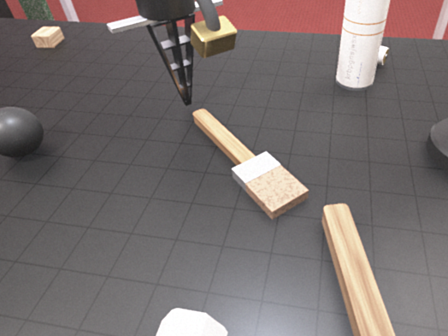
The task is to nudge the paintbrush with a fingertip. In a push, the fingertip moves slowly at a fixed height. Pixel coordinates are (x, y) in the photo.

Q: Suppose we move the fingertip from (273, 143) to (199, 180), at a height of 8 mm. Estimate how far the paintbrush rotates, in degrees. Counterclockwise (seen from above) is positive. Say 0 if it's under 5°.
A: 39
